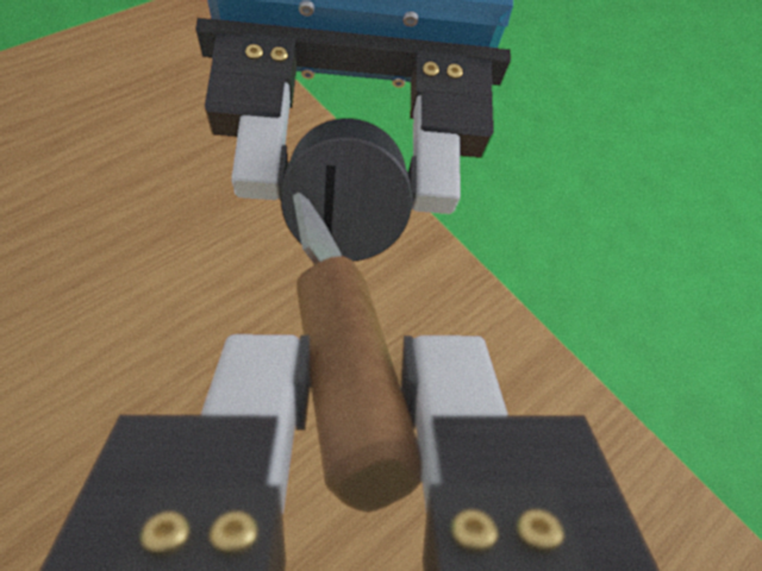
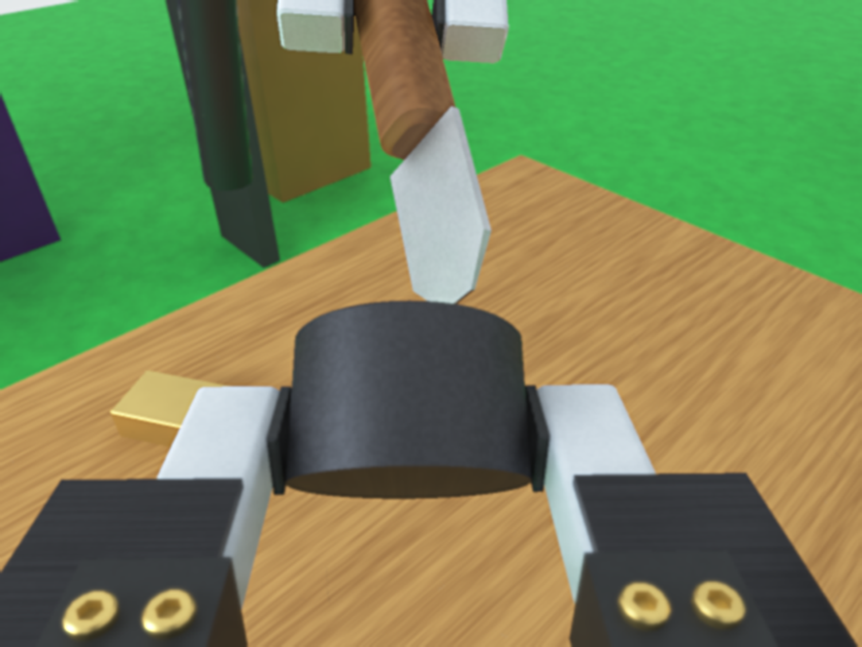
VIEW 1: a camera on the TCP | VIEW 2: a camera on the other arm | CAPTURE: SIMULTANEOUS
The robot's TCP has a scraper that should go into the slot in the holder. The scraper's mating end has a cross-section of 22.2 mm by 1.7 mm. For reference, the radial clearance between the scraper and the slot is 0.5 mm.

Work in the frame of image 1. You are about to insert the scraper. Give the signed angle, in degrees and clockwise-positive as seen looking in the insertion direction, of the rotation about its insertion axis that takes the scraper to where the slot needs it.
+34°

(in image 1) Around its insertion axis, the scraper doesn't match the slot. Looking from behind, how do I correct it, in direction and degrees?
Clockwise by 34°

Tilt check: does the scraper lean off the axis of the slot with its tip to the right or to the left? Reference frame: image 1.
Left

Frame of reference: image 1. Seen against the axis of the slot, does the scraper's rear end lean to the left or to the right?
Right

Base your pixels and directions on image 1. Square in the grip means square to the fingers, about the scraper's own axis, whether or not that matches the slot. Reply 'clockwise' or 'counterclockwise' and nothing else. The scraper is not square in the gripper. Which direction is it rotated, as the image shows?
counterclockwise

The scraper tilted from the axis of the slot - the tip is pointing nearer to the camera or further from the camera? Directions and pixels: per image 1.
Nearer

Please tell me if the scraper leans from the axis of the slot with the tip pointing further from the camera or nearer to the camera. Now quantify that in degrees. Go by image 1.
4° nearer

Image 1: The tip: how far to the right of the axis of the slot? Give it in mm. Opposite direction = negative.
-3.7

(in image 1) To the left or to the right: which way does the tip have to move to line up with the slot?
Right

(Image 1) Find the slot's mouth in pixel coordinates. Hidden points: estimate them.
(328, 203)

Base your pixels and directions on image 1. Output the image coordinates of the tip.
(314, 212)

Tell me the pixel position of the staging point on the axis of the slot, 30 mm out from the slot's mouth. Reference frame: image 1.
(324, 246)

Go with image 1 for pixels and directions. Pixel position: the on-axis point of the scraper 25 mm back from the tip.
(325, 258)

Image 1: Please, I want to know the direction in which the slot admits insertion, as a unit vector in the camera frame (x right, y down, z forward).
[-0.04, -0.48, 0.87]

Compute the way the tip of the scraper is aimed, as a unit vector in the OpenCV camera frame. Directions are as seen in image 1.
[-0.20, -0.55, 0.81]

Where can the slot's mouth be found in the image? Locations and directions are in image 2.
(438, 343)

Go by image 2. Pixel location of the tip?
(458, 300)

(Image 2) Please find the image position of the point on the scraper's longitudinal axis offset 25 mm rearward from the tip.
(432, 188)

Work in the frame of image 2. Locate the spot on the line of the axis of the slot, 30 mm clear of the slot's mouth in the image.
(436, 194)

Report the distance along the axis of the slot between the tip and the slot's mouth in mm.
7.9 mm

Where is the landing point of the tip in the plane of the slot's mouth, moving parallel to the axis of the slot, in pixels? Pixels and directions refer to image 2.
(460, 342)

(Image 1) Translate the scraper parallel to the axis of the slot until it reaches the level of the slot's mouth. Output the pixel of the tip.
(316, 202)
